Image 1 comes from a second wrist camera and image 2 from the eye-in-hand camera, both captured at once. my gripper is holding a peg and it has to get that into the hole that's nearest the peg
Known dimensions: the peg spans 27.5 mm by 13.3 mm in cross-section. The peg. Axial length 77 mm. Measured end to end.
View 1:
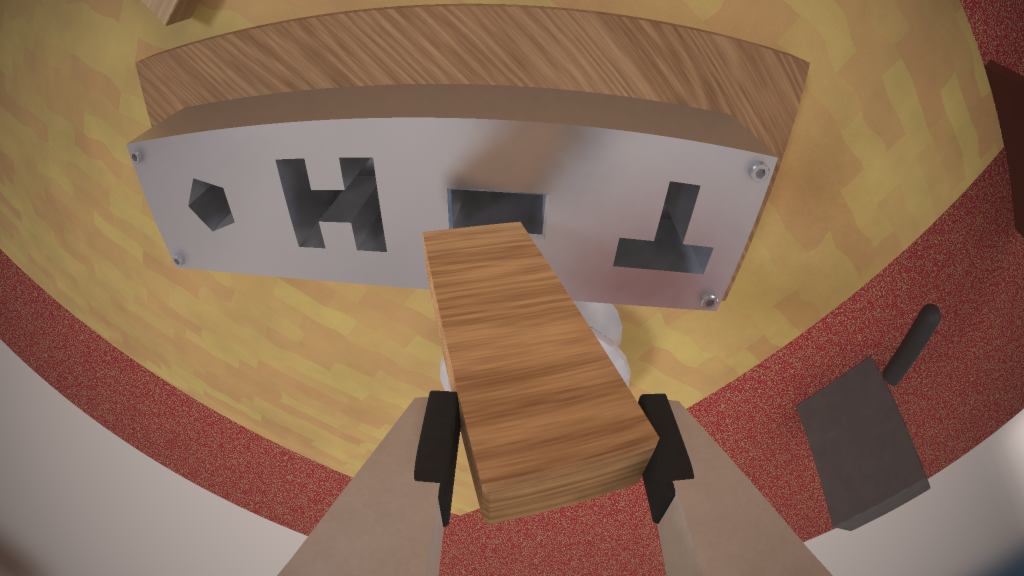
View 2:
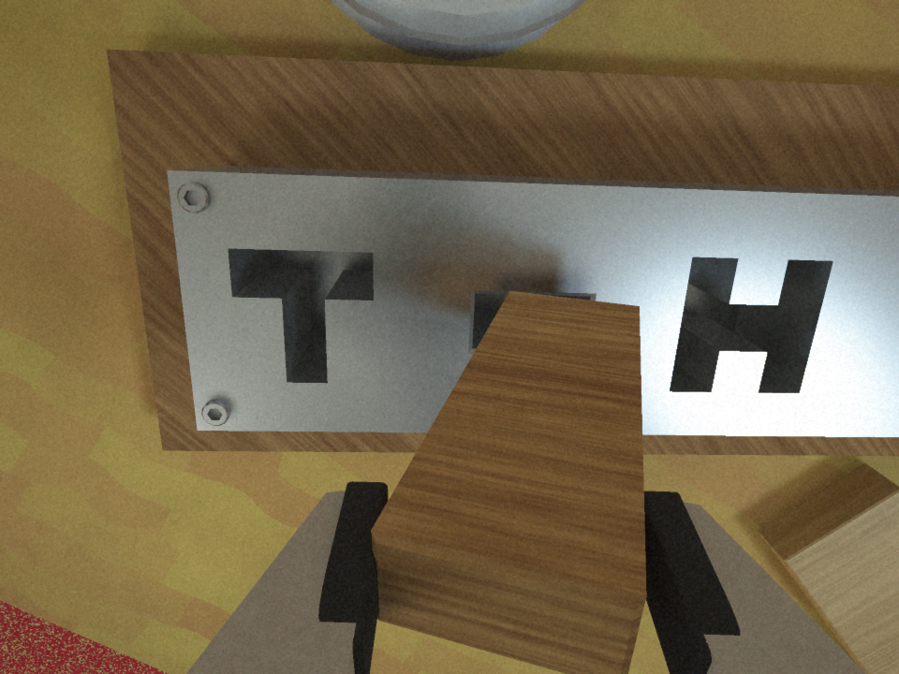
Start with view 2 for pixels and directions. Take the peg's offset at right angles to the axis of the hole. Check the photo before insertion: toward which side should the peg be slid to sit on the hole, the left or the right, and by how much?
The left, 6 mm
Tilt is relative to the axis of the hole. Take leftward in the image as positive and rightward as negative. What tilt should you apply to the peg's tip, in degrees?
19.4°
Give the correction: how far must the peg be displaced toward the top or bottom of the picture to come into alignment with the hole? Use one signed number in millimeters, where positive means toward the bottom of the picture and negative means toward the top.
+3 mm
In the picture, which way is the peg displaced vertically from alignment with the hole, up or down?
Up
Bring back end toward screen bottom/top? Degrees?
Toward screen top, 6.1°
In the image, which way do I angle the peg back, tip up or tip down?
Tip down
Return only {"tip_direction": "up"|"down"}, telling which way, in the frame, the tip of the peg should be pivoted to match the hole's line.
{"tip_direction": "down"}
